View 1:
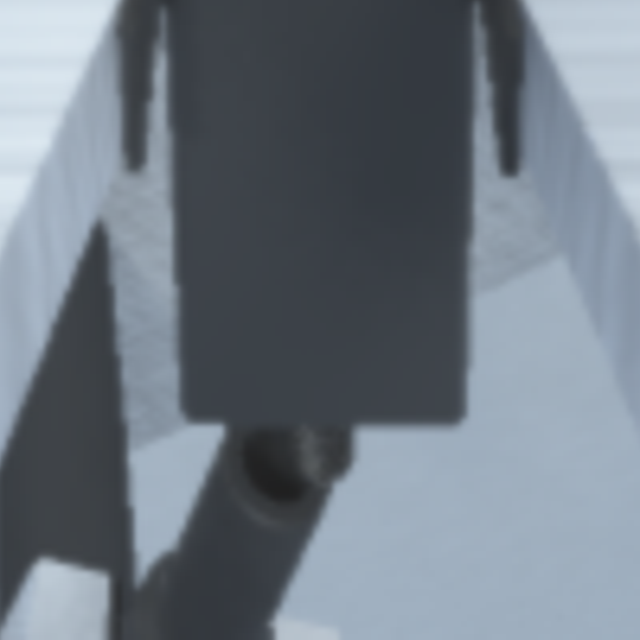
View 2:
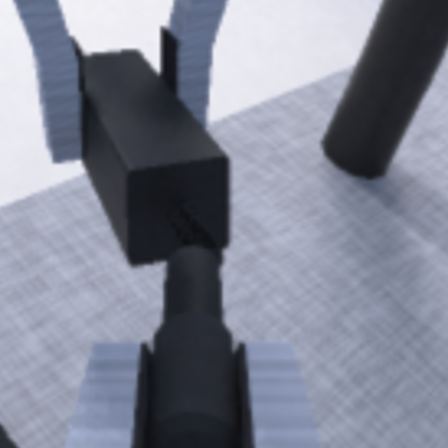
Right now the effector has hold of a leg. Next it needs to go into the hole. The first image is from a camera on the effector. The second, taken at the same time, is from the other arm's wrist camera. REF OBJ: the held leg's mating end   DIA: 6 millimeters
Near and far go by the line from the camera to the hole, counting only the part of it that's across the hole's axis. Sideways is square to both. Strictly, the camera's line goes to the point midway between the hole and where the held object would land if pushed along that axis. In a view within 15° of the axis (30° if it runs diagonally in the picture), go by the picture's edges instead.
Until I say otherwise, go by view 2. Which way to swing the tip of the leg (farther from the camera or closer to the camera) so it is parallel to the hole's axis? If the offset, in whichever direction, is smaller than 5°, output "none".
none
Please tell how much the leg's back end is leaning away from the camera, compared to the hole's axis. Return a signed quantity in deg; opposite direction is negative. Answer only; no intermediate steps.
-1
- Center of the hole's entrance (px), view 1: (278, 461)
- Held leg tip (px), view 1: (323, 452)
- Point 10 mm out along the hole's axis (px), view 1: (312, 385)
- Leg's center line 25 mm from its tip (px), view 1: (322, 246)
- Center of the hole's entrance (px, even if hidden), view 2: (192, 269)
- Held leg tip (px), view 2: (210, 261)
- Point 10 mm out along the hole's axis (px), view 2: (192, 241)
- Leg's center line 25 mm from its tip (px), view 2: (172, 201)
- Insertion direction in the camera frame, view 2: [0.00, 0.29, -0.96]
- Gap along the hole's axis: 2.5 mm
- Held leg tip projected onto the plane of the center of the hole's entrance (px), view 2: (211, 269)
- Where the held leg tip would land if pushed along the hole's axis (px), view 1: (315, 471)
